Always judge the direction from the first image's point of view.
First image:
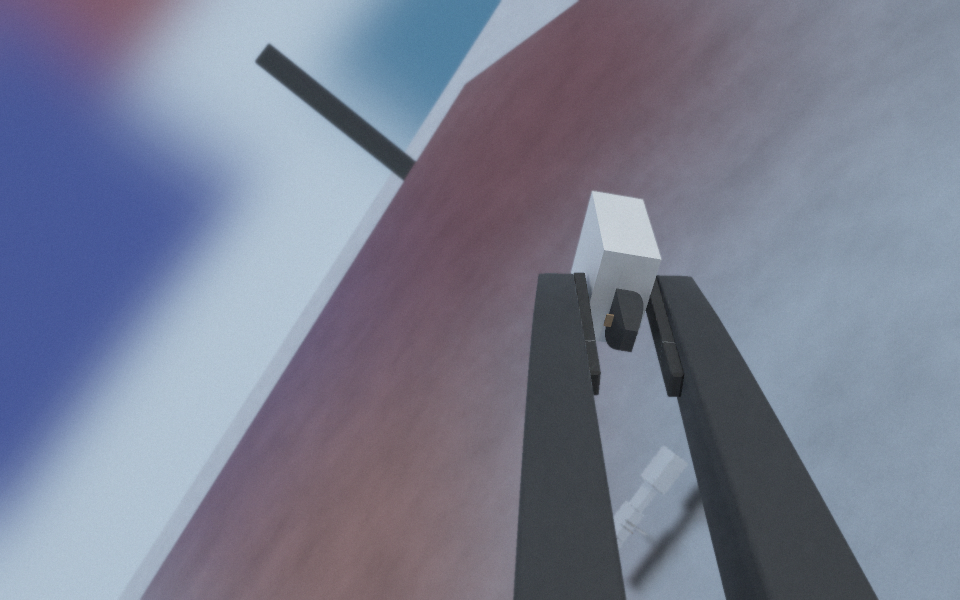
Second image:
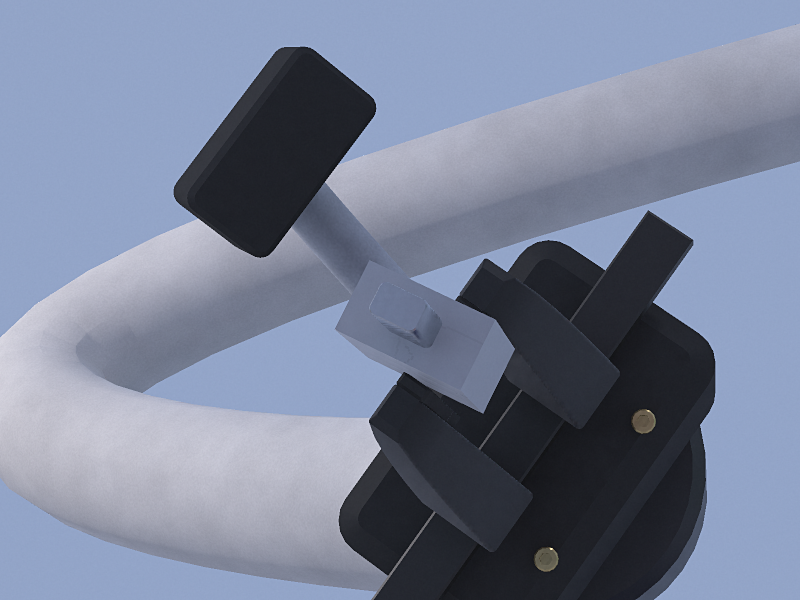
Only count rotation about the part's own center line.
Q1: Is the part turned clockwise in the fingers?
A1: yes
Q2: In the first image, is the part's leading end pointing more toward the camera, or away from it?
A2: away
